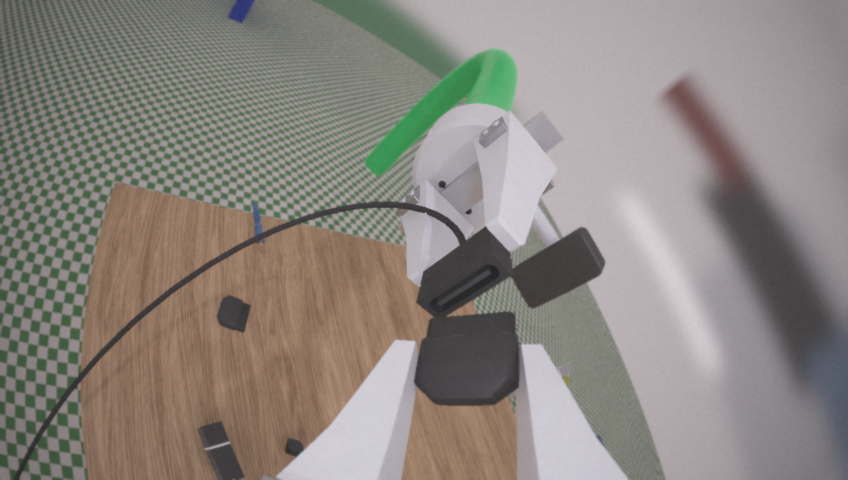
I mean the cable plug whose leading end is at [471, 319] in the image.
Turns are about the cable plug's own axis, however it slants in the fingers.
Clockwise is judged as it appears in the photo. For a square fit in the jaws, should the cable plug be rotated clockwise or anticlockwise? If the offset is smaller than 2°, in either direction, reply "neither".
Clockwise
